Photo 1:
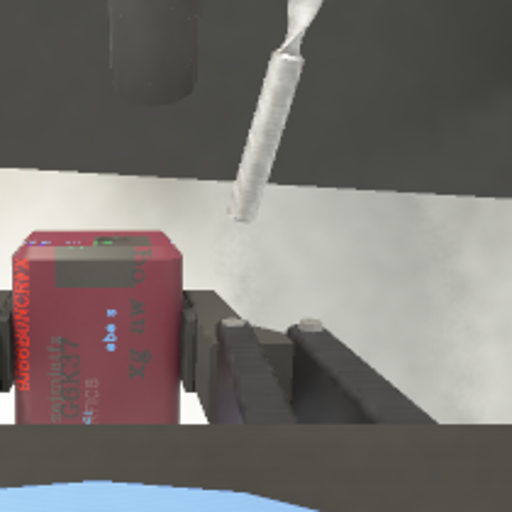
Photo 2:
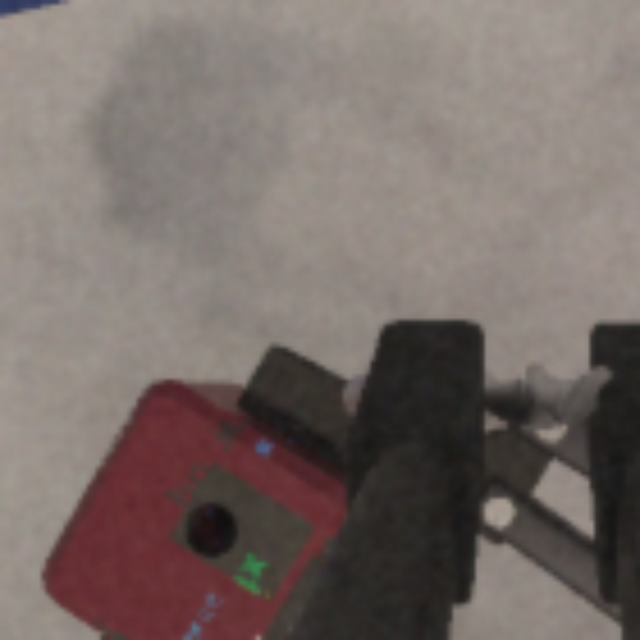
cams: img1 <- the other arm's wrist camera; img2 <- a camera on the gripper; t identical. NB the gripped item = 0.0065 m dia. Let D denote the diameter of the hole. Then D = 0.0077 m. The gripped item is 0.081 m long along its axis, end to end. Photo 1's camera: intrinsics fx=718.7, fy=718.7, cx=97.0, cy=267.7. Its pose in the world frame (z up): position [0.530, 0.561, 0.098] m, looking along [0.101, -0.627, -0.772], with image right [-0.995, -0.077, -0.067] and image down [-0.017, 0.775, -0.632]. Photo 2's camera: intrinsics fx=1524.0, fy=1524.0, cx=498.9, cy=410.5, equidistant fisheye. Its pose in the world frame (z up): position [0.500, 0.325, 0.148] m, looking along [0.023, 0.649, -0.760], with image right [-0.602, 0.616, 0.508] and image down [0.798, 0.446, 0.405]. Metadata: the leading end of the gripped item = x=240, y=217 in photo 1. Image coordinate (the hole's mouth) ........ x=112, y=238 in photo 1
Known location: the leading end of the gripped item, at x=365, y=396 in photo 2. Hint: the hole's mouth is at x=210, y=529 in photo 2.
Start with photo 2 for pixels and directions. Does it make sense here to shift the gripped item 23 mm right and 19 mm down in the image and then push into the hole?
No. That move goes the wrong way. Tilt the gripped item's back end 20° left, pivoting on its leading end. Move the gripped item 23 mm left and 19 mm down in the image. Then slide it straight in.
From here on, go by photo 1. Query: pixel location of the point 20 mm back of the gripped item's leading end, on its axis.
x=266, y=131
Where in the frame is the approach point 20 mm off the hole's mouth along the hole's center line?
x=112, y=153
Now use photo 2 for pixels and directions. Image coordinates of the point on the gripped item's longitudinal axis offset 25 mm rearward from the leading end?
x=414, y=396
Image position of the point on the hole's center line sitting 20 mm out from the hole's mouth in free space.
x=178, y=543
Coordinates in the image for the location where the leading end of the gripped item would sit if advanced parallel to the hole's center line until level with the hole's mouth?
x=370, y=396
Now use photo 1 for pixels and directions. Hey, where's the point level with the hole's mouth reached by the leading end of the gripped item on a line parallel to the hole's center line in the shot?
x=239, y=244
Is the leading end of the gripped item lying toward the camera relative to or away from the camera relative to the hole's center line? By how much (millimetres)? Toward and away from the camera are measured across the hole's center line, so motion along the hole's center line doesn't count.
toward, 7 mm
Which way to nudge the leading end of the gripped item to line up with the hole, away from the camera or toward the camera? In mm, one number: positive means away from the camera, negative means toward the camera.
7
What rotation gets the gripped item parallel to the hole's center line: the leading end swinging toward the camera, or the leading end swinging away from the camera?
toward
